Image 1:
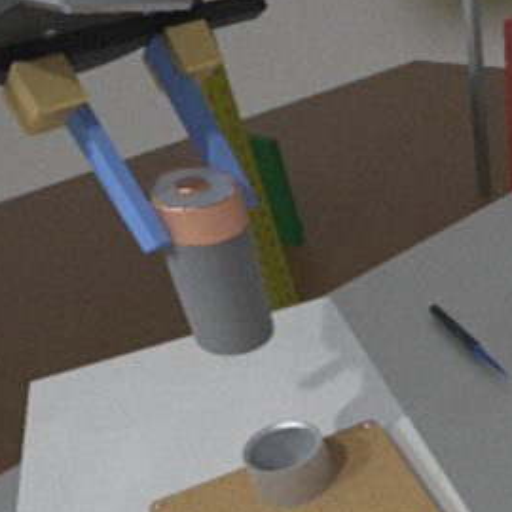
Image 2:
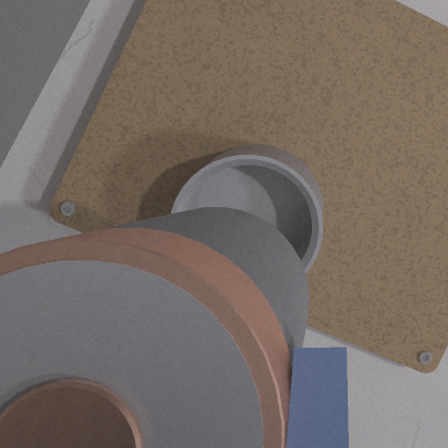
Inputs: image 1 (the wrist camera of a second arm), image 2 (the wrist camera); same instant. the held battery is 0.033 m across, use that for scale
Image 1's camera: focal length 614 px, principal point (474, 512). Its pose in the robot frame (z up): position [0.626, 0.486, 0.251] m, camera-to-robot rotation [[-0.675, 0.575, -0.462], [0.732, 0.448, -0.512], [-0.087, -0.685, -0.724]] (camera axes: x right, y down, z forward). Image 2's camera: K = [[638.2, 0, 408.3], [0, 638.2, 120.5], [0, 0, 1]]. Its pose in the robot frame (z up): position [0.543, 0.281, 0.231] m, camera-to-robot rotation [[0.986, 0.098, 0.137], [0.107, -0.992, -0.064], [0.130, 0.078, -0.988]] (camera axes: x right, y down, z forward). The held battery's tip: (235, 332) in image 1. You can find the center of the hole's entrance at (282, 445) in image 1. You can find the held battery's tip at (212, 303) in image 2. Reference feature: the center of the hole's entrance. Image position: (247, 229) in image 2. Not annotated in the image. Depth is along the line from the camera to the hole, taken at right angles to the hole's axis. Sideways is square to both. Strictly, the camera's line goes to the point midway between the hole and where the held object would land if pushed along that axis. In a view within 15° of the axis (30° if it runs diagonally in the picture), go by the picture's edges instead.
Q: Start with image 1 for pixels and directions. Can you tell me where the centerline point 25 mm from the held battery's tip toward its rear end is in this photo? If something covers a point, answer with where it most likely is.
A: (219, 279)
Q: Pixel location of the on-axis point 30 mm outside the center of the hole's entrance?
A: (262, 397)
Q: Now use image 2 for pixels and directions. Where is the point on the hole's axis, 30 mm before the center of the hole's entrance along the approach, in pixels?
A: (231, 261)
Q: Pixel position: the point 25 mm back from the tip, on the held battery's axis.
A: (178, 339)
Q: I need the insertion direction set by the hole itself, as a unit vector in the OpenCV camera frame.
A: [-0.13, -0.08, 0.99]
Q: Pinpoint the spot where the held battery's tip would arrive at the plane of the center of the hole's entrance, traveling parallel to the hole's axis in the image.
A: (254, 215)
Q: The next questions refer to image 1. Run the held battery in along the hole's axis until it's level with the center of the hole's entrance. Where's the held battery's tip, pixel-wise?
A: (283, 450)
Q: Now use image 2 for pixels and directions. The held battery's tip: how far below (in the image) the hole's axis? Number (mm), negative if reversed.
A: -4
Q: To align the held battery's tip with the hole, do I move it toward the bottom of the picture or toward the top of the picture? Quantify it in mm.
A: 4 mm down
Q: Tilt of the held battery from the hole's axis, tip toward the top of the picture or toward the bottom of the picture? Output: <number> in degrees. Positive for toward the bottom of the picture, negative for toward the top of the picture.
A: 10
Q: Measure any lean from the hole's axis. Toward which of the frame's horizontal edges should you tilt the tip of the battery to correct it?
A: Toward the top edge
